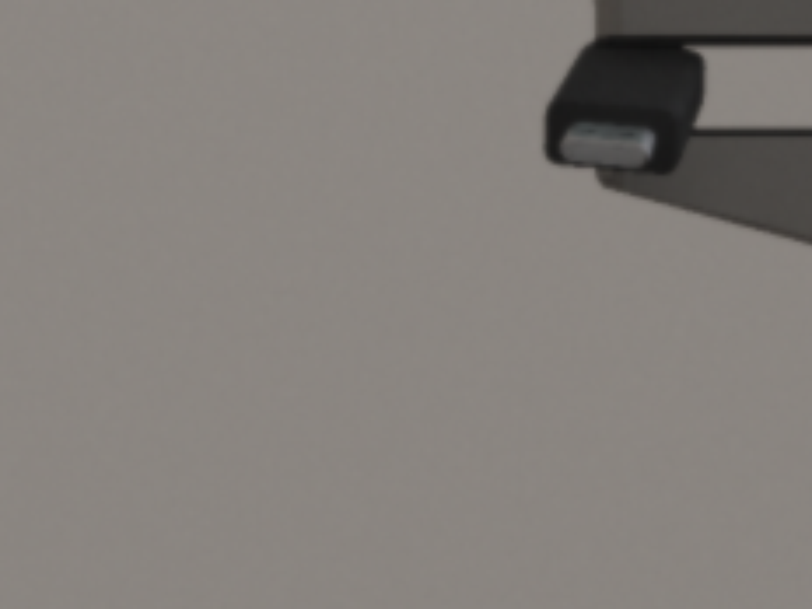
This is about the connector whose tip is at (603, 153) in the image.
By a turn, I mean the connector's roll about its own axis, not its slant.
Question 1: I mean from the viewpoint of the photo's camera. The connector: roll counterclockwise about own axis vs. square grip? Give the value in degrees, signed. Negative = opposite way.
-5

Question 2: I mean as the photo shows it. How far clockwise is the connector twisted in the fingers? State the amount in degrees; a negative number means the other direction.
5
